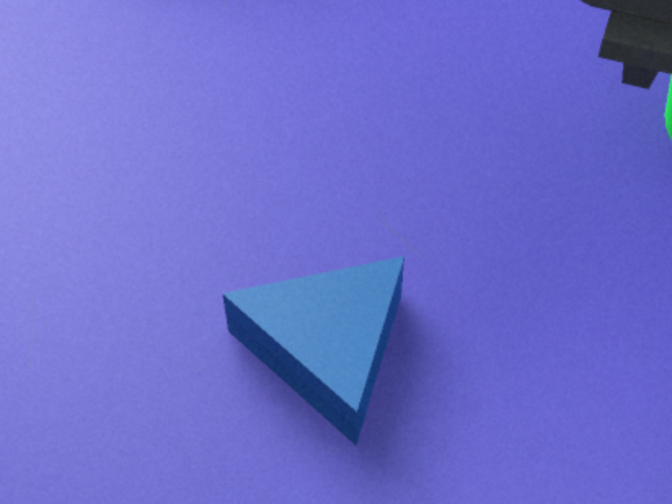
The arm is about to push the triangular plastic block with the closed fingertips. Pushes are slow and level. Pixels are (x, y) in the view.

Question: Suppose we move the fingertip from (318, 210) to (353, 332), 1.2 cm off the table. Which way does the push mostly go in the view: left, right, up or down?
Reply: down

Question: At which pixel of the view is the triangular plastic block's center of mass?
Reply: (328, 337)

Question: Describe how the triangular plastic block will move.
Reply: It slides, and turns clockwise by about 35° (seen from above).
